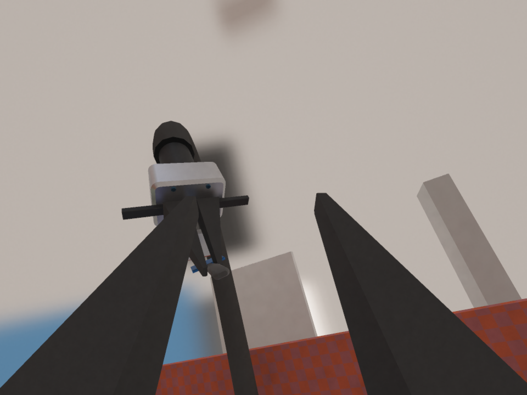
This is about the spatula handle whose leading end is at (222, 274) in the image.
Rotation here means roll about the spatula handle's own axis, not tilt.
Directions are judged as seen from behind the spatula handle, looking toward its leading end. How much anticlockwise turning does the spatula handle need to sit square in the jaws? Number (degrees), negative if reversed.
12.0
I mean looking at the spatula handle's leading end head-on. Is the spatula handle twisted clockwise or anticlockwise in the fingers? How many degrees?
12.0° anticlockwise
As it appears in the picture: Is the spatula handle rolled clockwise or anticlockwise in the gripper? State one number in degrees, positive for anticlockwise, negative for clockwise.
12.0
